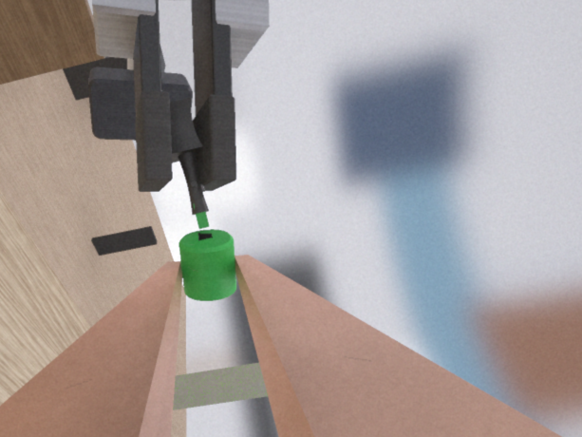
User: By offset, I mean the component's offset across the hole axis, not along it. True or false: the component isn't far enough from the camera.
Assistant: False
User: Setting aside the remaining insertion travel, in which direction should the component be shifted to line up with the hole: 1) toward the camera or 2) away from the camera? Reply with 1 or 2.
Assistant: 1
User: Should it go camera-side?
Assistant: Yes.
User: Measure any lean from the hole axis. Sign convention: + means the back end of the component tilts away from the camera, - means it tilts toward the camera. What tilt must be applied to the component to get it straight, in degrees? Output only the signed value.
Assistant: -19
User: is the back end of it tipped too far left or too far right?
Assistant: left
